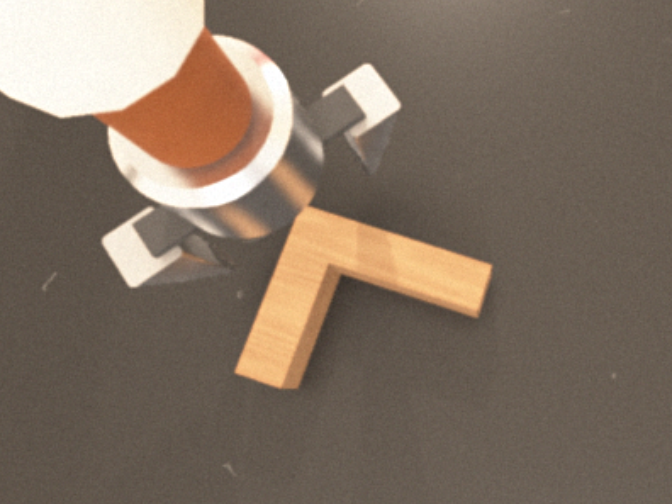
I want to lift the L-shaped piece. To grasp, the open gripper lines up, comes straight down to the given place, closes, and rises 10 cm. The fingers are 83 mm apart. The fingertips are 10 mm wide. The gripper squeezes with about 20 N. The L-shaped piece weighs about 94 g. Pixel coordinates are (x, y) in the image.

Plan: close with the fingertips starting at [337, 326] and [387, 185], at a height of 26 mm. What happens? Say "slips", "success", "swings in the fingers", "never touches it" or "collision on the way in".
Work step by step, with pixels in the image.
Way in: clear.
The fingers overlap it by 8 mm from their tips.
Width at the pads: 25 mm
Once gripped, the pads press on it head-on.
Weight: about 94 g
Center of mass: [353, 284], 19 mm horizontally from the middle of where it's gripped
The pads can hold that.
Answer: success
